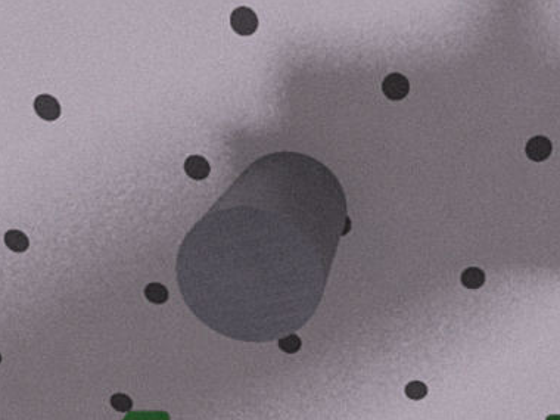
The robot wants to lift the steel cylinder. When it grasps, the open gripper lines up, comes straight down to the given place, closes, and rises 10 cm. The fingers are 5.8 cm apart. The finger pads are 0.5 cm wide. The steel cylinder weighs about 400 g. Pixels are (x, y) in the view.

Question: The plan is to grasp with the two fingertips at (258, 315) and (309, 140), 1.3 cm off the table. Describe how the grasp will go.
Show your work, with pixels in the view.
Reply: Way in: clear.
The fingers overlap it by 4.0 cm from their tips.
Width at the pads: 3.4 cm
Once gripped, the pads press on it head-on.
Weight: about 400 g
Center of mass: (272, 237), 0.1 cm horizontally from the middle of where it's gripped
The pads can hold that.
Answer: It's held firmly, and lifts cleanly.
